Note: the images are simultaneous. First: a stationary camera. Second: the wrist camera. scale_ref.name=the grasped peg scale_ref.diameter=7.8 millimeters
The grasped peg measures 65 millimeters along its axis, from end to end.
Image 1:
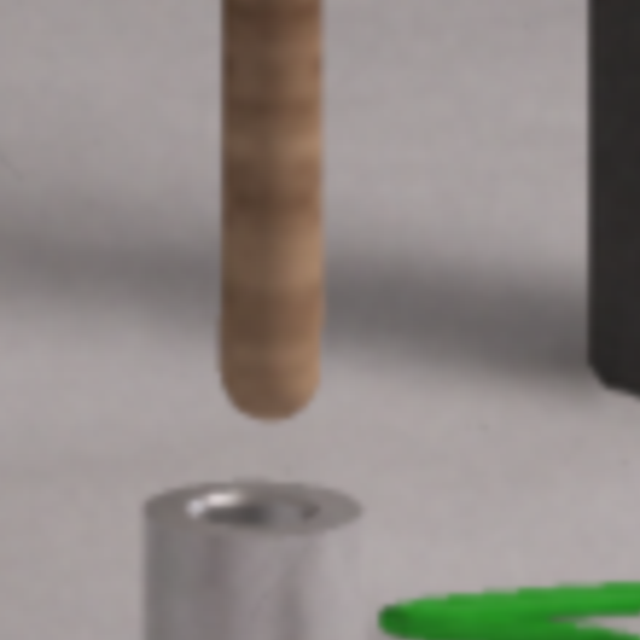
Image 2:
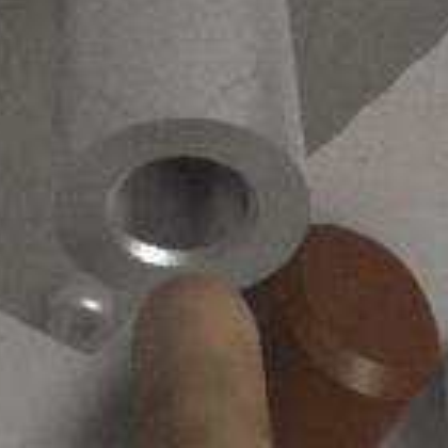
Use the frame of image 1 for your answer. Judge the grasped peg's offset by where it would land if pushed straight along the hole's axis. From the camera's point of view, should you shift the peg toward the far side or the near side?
The near side

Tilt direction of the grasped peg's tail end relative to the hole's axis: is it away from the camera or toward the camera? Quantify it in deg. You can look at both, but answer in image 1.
Toward, 2°

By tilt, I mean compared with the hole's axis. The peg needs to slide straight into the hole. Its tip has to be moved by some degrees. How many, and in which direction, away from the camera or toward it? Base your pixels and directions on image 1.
2 degrees, toward the camera.
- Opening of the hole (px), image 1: (252, 509)
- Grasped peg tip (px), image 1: (269, 419)
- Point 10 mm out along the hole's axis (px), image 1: (252, 382)
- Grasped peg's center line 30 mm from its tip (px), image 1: (272, 37)
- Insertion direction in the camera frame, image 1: [0.01, 0.99, 0.17]
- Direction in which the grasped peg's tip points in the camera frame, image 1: [0.00, 0.98, 0.20]
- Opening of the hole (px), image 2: (181, 211)
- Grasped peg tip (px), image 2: (190, 288)
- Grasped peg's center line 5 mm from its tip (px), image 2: (197, 363)
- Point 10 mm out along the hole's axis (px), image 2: (189, 351)
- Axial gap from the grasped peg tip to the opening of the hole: 6.9 mm
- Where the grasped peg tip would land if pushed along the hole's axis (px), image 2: (184, 194)
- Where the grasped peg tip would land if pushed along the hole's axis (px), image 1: (269, 506)
